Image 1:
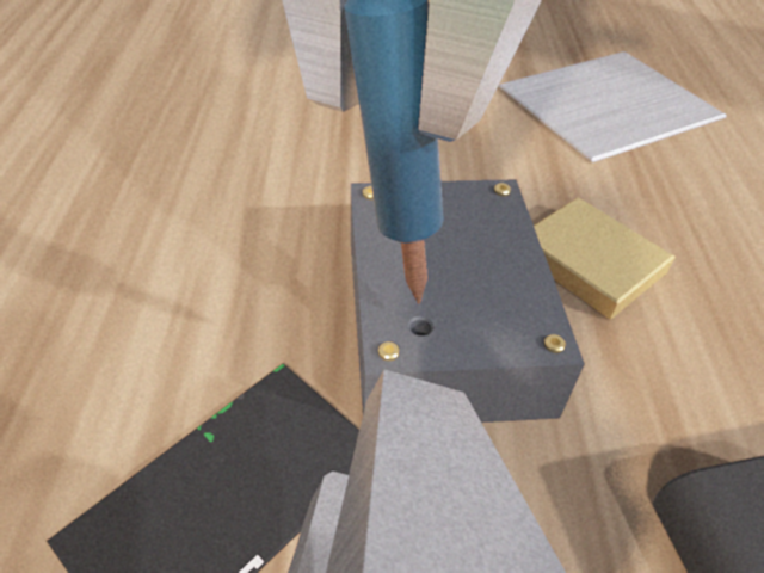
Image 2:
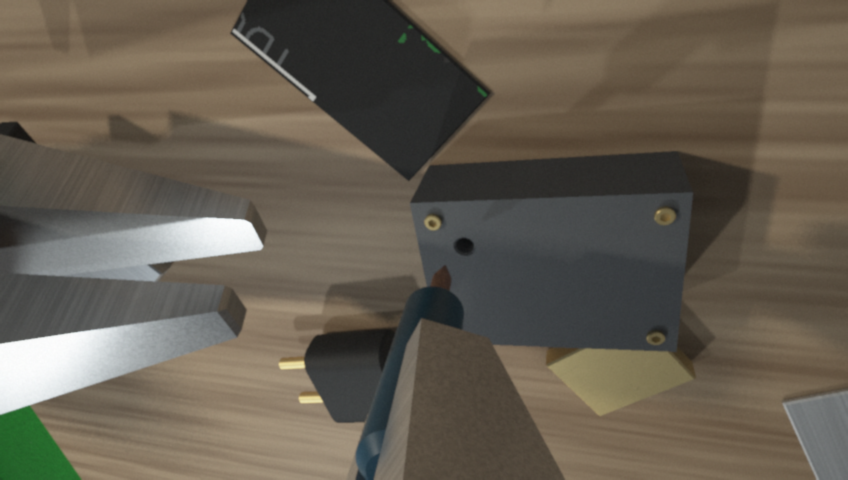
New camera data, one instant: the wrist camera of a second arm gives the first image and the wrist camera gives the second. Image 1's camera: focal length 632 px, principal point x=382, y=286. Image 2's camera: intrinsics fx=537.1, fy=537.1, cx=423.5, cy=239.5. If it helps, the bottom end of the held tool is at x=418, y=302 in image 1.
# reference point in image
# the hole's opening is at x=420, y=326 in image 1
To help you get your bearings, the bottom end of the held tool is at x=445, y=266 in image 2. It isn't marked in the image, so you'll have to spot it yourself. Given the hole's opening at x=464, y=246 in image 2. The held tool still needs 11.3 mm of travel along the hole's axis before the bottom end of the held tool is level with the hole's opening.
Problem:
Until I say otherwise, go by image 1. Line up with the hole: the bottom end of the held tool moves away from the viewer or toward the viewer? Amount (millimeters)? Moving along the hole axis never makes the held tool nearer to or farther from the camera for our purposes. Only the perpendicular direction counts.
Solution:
Away, 3 mm
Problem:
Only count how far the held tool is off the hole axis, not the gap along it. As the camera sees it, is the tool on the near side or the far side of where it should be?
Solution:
the near side
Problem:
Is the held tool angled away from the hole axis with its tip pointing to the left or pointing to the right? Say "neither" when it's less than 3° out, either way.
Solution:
Right
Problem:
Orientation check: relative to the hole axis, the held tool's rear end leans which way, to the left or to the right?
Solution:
Left
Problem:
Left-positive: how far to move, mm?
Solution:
-1 mm
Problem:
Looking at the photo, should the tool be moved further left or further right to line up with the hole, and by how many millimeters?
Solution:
Further right, 1 mm
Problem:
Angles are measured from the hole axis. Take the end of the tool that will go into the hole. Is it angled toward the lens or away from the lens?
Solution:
Toward the lens
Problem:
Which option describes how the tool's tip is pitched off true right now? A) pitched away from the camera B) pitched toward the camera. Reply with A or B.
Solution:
B
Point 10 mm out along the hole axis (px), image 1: x=424, y=297
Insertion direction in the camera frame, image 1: [-0.04, 0.68, 0.73]
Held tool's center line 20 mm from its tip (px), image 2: x=435, y=309
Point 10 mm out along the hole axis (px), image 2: x=457, y=268
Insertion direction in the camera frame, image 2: [0.23, -0.54, 0.81]
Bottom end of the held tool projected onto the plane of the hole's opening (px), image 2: x=453, y=241
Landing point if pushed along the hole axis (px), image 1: x=414, y=336
